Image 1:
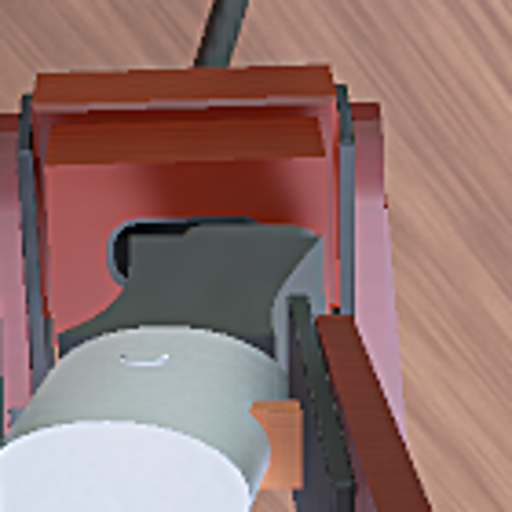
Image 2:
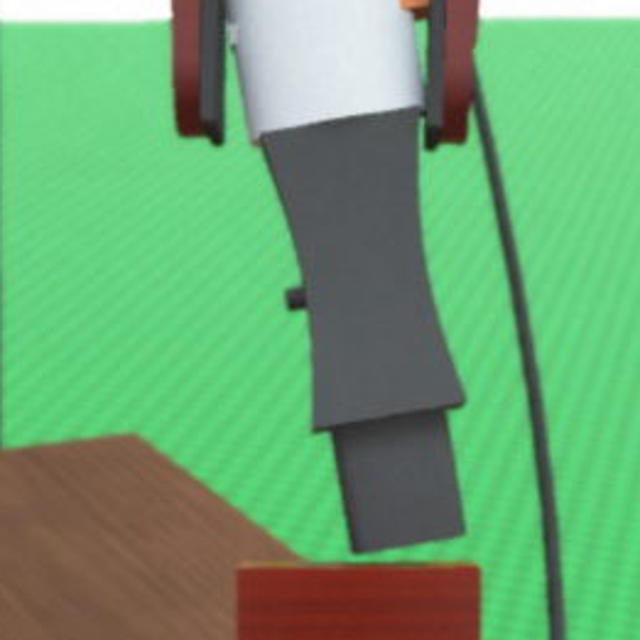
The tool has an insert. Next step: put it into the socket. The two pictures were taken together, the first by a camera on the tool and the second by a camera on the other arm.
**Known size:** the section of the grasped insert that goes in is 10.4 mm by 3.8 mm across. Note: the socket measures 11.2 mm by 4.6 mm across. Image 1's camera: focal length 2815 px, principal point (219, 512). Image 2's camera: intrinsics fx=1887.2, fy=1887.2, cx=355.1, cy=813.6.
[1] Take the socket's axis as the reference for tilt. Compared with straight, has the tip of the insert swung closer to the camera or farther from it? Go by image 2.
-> closer
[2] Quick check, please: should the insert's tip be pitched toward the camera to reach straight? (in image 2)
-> No
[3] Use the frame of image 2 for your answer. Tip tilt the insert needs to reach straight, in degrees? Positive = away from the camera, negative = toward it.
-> +2°
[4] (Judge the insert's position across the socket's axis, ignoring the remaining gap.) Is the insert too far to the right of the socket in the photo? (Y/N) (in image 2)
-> Y
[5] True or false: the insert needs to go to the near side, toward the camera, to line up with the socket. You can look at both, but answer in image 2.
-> True
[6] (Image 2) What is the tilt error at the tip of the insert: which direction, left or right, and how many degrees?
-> Right, 10°
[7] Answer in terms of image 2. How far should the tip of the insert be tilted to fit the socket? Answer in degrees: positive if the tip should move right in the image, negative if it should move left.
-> -10°
